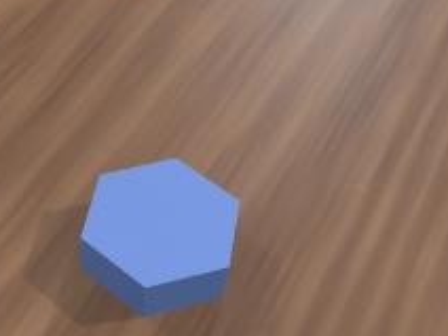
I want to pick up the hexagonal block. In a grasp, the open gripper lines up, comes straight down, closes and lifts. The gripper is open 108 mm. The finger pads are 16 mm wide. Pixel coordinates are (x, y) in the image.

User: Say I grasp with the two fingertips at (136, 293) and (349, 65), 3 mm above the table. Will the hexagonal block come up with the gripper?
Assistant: No.
